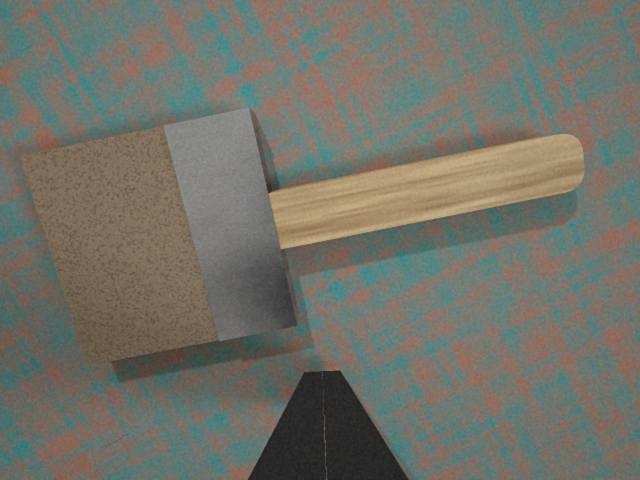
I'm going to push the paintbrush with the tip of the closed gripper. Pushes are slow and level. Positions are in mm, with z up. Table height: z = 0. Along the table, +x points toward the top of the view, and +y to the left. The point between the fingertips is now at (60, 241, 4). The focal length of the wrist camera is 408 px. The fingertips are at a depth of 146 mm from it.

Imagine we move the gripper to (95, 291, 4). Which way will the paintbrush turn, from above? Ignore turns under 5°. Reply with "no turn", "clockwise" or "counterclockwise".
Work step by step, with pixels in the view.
The push goes from (323, 390) to (177, 299).
In the view, it goes mostly left.
The center of mass is at (249, 224).
The push's line passes below the center of mass.
Pushing left, below the center of mass, turns it clockwise.
Answer: clockwise

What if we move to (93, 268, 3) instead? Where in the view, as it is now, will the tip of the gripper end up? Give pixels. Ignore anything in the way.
(245, 302)
